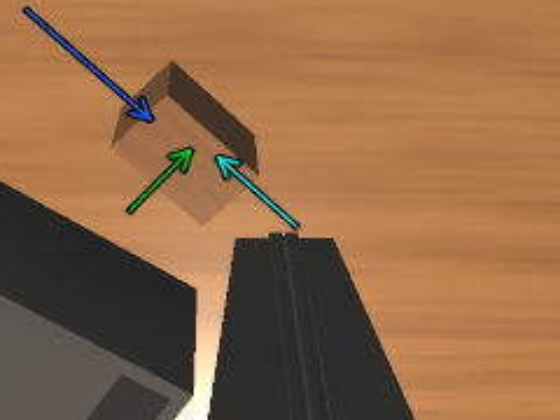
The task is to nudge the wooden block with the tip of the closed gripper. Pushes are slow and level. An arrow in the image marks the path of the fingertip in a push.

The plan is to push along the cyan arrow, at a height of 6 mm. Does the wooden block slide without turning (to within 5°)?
Yes.
